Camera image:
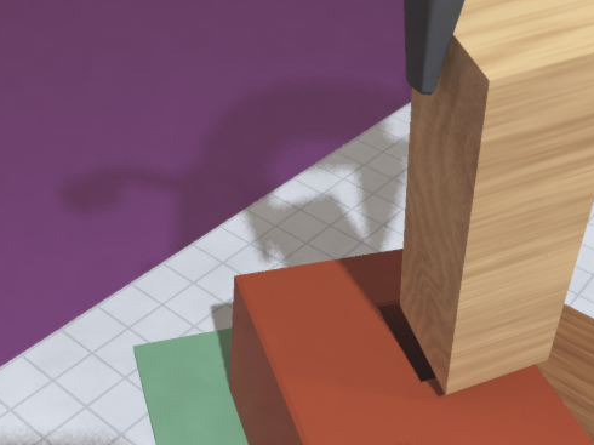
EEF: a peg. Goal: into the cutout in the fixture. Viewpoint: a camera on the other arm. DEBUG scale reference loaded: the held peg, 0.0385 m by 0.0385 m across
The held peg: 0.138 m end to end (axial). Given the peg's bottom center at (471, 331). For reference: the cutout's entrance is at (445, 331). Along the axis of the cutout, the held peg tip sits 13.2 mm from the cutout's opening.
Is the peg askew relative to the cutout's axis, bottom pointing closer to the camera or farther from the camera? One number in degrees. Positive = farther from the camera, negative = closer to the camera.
14

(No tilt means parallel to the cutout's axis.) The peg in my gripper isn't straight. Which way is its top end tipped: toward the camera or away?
Toward the camera.

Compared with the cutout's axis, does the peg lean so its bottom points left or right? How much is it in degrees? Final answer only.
3° right

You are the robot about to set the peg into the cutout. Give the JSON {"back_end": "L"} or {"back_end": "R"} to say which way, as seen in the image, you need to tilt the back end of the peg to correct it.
{"back_end": "R"}

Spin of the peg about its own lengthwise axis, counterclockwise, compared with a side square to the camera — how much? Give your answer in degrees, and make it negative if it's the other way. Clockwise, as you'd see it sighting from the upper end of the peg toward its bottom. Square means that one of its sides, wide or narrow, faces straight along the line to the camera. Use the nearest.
34

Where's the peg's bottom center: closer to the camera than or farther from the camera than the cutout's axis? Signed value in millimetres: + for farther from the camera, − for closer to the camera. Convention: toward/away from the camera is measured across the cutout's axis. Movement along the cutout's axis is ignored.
-11

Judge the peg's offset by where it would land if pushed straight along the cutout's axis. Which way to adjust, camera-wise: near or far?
Far.

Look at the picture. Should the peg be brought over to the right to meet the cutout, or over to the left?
left

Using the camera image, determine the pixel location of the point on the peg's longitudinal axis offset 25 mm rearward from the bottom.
(478, 289)

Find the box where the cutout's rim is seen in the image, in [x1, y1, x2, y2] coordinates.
[377, 288, 517, 379]

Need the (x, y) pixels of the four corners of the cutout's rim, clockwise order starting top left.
(377, 305), (466, 288), (517, 358), (421, 379)

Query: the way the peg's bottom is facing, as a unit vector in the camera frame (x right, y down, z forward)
[0.05, 0.70, 0.71]

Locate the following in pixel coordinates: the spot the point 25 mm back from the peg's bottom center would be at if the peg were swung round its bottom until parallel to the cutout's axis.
(485, 277)

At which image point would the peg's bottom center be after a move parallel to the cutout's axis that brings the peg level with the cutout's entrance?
(464, 358)

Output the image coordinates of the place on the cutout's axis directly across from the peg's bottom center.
(451, 305)

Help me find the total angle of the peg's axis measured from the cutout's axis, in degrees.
15
